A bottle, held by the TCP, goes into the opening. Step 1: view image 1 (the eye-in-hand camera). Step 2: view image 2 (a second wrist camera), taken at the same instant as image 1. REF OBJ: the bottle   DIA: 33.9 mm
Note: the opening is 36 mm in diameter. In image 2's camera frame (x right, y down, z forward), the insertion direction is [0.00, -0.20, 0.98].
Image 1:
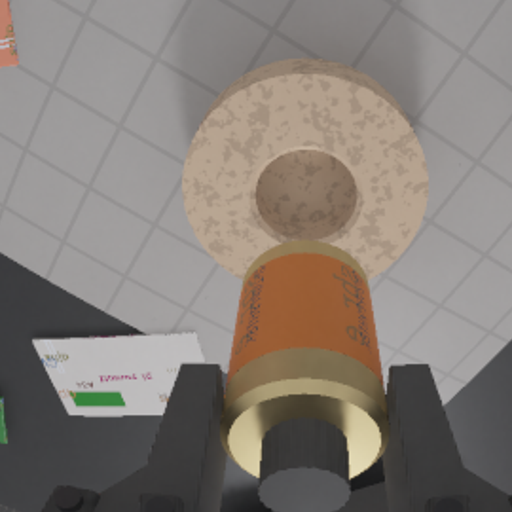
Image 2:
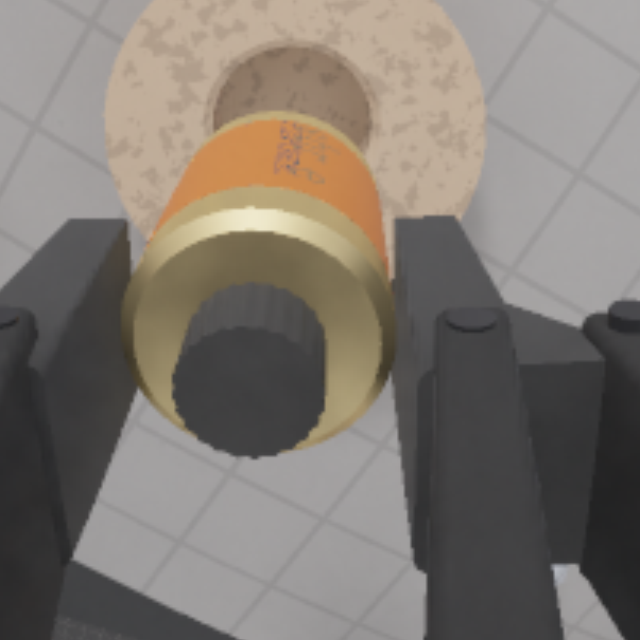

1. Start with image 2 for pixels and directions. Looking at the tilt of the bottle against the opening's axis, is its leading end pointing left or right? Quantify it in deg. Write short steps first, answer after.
Leading end at x=279, y=204
50 mm back along its center line: x=258, y=333
If it were straight, that would be at x=257, y=333
The difference has a component of 0.3 px right
At about 8.12 px/mm, that's 0.3 / 8.12 = 0.0 mm
Its back end leans asin(0.0 / 50) = 0° that way
=> 0°
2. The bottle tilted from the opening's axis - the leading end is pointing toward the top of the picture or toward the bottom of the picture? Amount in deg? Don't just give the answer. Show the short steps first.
Leading end at x=279, y=204
50 mm back along its center line: x=258, y=333
If it were straight, that would be at x=257, y=333
The difference has a component of 0.2 px toward the top of the picture
At about 7.21 px/mm, that's 0.2 / 7.21 = 0.0 mm
Its back end leans asin(0.0 / 50) = 0° that way
=> 0°
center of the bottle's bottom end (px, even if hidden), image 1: x=305, y=290
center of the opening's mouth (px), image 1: x=306, y=199
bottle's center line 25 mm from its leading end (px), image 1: x=305, y=352
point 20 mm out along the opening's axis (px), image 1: x=306, y=227
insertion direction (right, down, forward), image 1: [0.00, -0.41, 0.91]
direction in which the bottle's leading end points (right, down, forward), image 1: [0.01, -0.41, 0.91]
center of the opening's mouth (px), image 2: x=291, y=126
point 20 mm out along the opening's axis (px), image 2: x=287, y=150
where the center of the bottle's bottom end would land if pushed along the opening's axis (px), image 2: x=292, y=127
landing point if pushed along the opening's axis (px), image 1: x=305, y=199
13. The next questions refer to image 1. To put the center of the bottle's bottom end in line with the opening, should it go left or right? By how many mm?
right, 0.2 mm
